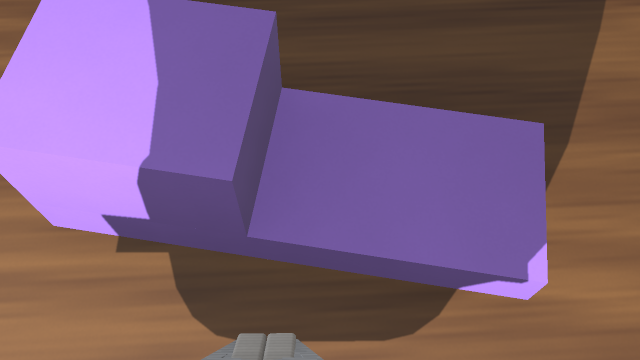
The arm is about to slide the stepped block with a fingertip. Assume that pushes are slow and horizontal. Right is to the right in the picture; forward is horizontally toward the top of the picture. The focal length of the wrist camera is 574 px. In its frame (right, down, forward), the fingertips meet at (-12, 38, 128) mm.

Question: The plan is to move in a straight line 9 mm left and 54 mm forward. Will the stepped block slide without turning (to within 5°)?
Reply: Yes.
